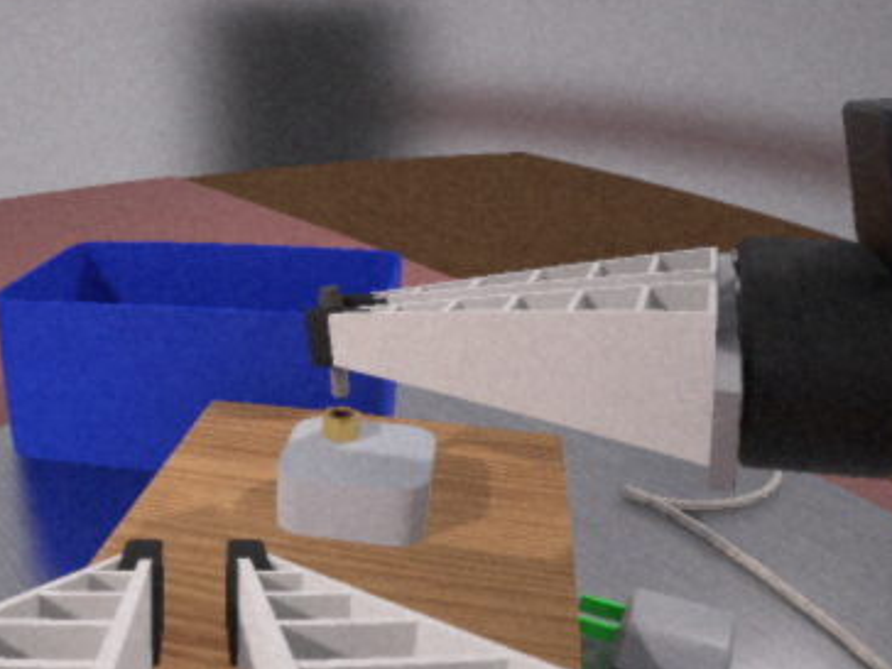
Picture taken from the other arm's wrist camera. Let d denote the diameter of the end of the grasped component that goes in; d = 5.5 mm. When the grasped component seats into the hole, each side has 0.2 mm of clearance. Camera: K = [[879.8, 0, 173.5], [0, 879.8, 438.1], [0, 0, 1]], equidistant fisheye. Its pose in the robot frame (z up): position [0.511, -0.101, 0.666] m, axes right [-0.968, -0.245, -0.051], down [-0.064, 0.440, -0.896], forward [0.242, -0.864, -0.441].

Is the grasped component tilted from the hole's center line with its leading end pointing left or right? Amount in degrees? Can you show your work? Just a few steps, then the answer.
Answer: Leading end at (341, 396)
30 mm back along its center line: (330, 305)
If it were straight, that would be at (343, 306)
The difference has a component of 12.7 px left
At about 3.23 px/mm, that's 12.7 / 3.23 = 3.9 mm
Its upper end leans asin(3.9 / 30) = 7° that way, so its leading end points right
=> 7° right
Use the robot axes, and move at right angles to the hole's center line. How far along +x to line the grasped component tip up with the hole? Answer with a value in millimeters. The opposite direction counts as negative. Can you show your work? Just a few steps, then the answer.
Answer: Move right ≈ 0.1 mm, along [-1.00, -0.06, 0.00]
Move to the far side ≈ -1.6 mm, along [0.06, -1.00, 0.00]
x: 0.1 × -1.0 + -1.6 × 0.06 = -0.2 mm
=> -0.2
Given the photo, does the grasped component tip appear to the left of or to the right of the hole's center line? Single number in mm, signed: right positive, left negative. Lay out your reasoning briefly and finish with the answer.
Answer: Leading end at (341, 396), hole at (341, 413)
Gap along the axis ≈ 5.4 mm
Pushed straight in, it lands at (340, 411)
Its miss has a component of 0.4 px left
Scale that way ≈ 3.1 px/mm
Offset = 0.4 / 3.1 = 0.1 mm
=> -0.1
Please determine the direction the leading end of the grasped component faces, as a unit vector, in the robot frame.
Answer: [-0.13, 0.06, -0.99]
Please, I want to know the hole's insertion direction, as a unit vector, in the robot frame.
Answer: [0.00, 0.00, -1.00]
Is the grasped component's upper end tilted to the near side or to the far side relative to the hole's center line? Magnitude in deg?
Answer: 4° to the far side
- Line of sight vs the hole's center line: 65°
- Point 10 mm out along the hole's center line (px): (342, 385)
